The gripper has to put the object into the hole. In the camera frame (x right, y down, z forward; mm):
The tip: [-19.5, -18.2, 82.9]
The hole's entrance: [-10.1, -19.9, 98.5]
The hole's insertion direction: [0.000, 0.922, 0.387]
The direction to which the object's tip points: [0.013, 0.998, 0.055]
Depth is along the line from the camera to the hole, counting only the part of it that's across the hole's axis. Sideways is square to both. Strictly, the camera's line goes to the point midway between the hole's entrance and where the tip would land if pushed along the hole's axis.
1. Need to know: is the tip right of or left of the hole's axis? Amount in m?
0.0117 m left

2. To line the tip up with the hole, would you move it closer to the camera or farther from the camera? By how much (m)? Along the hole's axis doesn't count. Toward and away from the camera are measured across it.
0.0133 m farther

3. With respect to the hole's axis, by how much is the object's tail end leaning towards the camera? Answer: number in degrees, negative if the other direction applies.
-19

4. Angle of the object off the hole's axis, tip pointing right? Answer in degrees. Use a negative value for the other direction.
-2
